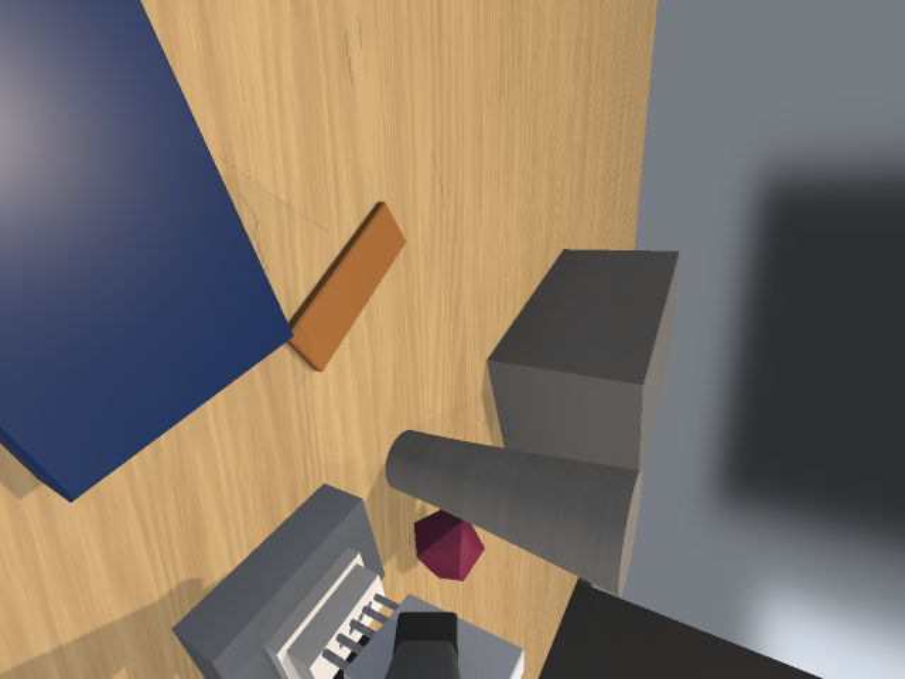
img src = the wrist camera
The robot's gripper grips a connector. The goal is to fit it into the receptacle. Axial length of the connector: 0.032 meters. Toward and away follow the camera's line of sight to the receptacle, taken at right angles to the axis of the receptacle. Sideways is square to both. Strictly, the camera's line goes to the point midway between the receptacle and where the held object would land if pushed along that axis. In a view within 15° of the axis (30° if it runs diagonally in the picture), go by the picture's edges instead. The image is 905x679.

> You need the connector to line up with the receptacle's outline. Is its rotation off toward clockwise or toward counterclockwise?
It's off toward clockwise.

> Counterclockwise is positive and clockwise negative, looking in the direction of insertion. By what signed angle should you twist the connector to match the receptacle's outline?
+13°

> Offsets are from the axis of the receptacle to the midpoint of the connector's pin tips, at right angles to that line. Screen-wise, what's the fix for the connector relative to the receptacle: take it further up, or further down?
Take it further down on the screen.

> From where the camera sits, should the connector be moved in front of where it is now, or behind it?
behind

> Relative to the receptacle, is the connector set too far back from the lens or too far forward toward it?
Too far forward toward the lens, 26.7 mm.
